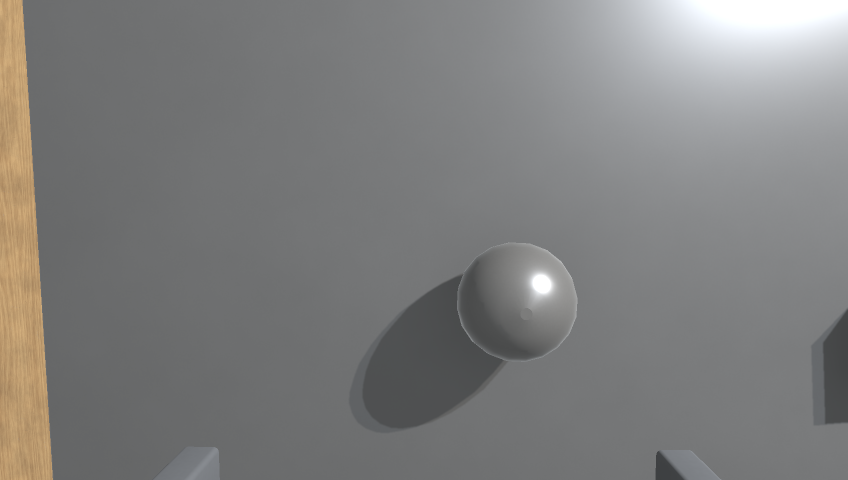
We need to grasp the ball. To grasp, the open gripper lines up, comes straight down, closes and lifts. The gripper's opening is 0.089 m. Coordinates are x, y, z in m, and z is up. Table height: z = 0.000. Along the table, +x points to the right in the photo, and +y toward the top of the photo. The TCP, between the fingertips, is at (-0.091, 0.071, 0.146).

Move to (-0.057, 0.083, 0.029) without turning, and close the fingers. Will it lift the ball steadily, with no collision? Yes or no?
Yes
